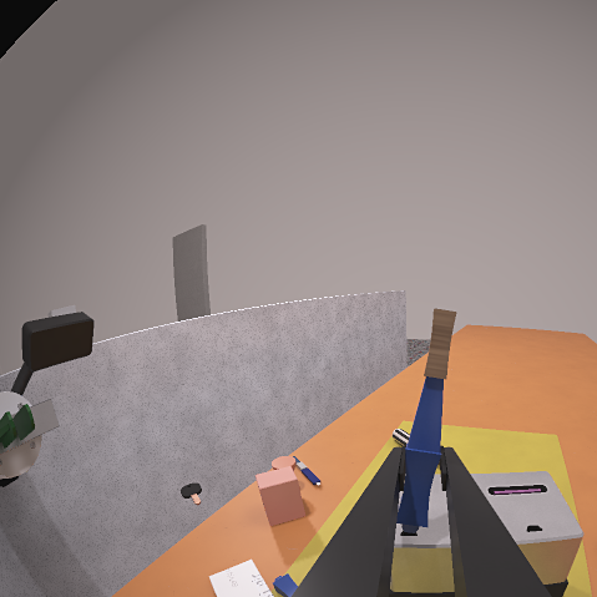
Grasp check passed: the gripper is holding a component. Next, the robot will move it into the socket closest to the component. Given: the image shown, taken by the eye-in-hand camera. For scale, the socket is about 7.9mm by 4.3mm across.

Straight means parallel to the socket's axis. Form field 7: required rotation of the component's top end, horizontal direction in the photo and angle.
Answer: Left, 10°
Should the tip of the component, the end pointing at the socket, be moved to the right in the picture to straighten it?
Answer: Yes
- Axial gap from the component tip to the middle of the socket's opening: 8.5 mm
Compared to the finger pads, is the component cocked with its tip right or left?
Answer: Left
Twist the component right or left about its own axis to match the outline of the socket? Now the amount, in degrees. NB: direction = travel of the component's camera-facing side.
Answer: Can't tell exactly from this view: probably between 15° left and 13° right. A closer look or another angle would help.
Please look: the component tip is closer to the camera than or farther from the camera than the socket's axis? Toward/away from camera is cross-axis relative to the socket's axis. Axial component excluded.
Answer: Closer
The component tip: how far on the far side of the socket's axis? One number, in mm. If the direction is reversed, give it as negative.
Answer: -8.3
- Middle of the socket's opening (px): (408, 532)
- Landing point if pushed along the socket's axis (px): (409, 545)
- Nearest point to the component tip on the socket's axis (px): (408, 518)
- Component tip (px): (409, 531)
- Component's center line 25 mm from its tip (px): (419, 475)
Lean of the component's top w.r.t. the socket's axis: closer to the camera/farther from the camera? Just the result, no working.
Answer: Farther
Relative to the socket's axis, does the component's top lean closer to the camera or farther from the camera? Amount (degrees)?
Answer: 16° farther
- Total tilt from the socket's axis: 18°
